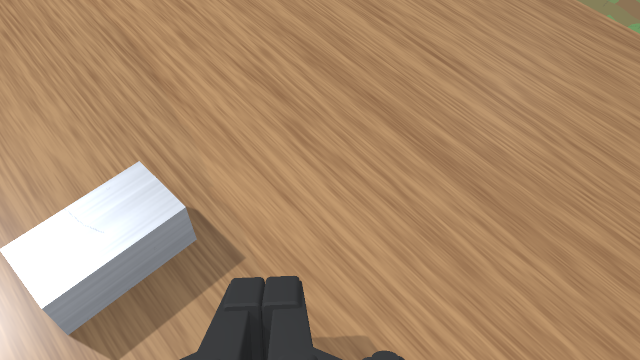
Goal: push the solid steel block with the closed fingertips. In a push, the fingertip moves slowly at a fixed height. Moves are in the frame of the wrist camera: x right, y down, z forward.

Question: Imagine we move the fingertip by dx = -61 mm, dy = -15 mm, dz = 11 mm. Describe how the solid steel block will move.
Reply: It slides, and turns clockwise by about 45° (seen from above).
